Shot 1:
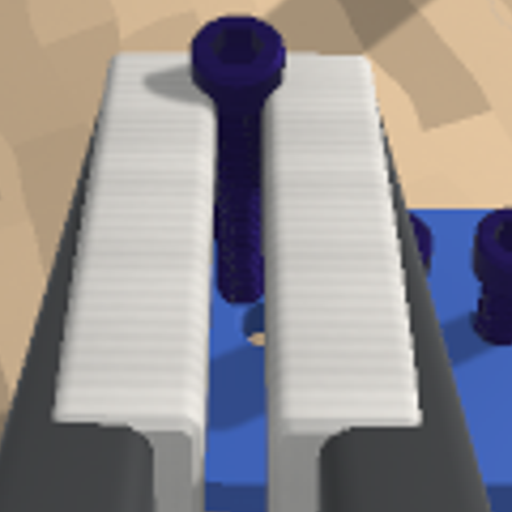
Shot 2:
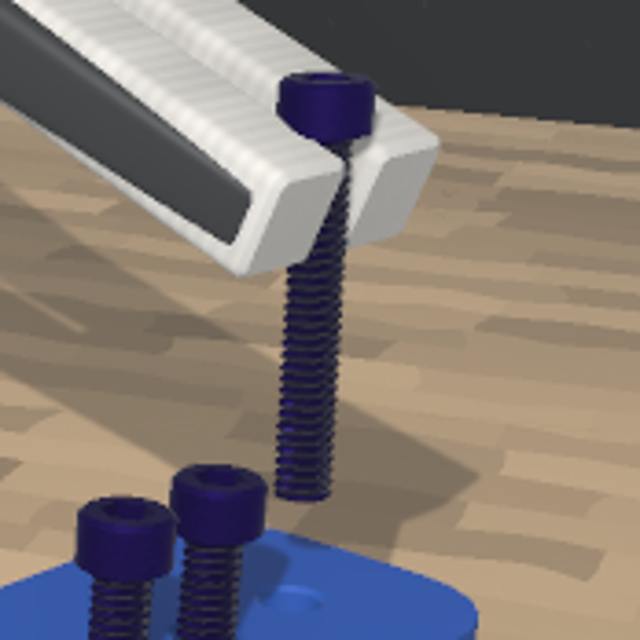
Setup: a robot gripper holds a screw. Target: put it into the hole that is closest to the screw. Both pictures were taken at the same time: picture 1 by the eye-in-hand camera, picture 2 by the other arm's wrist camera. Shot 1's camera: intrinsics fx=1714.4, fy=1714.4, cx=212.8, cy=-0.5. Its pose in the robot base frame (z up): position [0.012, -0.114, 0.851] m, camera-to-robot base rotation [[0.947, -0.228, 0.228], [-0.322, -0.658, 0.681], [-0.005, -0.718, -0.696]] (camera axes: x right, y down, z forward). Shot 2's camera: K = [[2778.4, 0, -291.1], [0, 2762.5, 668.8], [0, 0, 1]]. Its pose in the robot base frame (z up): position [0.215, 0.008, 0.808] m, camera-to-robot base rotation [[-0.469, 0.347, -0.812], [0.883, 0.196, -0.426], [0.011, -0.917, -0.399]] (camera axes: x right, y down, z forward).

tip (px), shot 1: [241, 285]
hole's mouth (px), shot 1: [266, 321]
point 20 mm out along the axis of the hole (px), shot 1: [271, 158]
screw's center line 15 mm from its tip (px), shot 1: [239, 167]
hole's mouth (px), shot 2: [290, 598]
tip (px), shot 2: [301, 495]
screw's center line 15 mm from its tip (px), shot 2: [315, 277]
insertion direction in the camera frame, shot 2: [-0.01, 0.92, 0.40]
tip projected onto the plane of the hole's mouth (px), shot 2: [292, 585]
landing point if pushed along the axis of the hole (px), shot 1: [241, 335]
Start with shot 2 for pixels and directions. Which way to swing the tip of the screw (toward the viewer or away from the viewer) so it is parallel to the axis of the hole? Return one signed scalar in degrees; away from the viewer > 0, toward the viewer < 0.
+3
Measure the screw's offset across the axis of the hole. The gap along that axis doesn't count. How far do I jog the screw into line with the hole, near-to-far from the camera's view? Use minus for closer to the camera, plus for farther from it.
-2.5 mm
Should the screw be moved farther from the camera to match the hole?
No
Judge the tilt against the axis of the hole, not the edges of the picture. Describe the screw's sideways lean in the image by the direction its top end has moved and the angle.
Left, 2°
